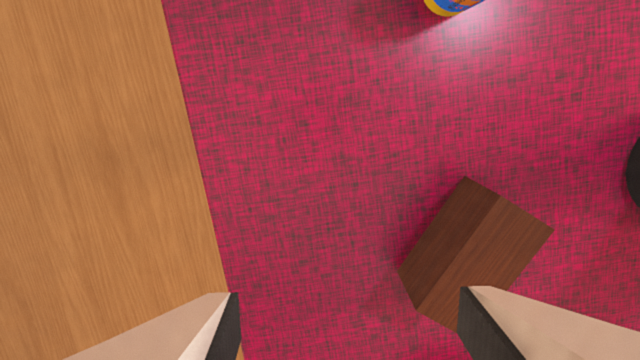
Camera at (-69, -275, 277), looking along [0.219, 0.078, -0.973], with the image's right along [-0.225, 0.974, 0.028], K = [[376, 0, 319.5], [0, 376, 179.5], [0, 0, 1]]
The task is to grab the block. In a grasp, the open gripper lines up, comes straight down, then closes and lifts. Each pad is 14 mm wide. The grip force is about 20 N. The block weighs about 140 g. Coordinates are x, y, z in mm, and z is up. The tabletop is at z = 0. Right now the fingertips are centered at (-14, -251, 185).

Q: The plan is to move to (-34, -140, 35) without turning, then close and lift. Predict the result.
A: It slips out as the fingers close.

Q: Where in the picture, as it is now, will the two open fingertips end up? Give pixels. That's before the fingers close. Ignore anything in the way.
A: (449, 190) and (537, 188)

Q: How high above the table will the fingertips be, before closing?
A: 35 mm

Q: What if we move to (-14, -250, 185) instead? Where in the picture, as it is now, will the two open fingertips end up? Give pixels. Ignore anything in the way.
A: (243, 315) and (460, 310)

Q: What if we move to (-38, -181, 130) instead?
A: (442, 218) and (584, 215)

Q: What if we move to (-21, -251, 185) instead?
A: (245, 292) and (466, 286)

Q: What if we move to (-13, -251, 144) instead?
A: (259, 254) and (416, 251)

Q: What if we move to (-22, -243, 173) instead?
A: (279, 274) and (476, 269)
